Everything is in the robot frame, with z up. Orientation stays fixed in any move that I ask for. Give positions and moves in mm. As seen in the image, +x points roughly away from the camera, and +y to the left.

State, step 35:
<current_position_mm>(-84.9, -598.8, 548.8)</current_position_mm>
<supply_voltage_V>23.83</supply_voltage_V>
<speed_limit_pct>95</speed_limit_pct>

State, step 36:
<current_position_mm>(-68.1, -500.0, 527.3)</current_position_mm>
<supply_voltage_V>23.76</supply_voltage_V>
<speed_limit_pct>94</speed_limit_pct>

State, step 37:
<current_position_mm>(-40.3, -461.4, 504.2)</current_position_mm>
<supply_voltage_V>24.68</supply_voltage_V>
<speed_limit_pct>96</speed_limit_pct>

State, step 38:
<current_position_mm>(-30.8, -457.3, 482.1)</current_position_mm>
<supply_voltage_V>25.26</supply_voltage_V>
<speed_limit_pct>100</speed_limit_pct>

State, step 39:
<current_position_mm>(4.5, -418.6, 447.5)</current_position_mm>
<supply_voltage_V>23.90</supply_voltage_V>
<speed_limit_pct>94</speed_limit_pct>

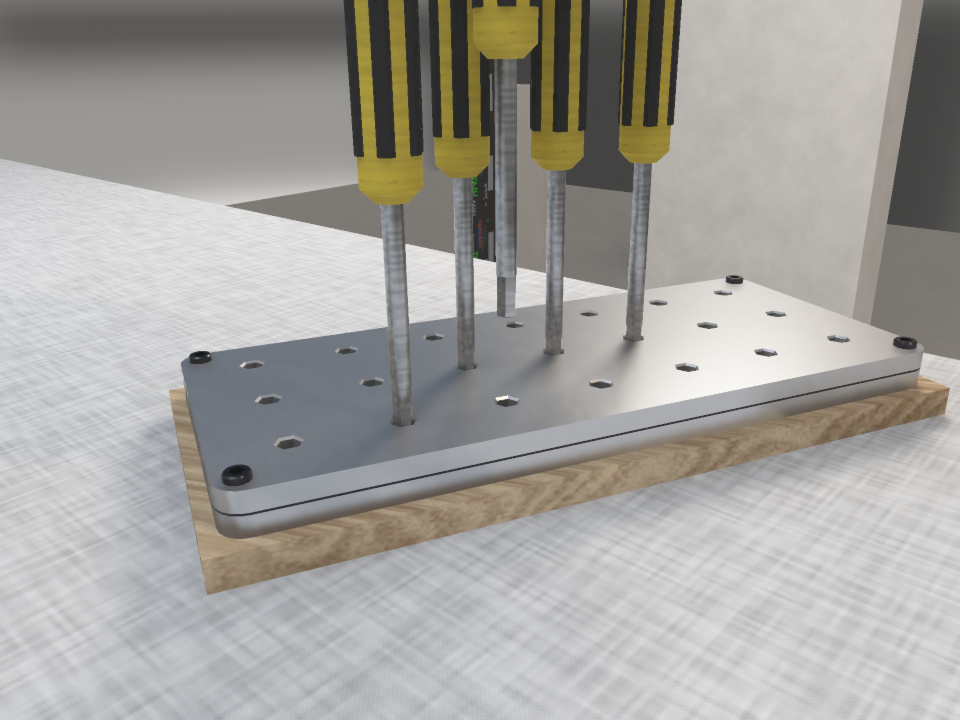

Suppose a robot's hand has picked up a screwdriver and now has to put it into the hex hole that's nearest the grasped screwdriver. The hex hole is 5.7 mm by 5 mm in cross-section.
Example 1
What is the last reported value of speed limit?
94%
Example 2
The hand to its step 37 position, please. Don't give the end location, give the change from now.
(-44.8, -42.8, 56.7)
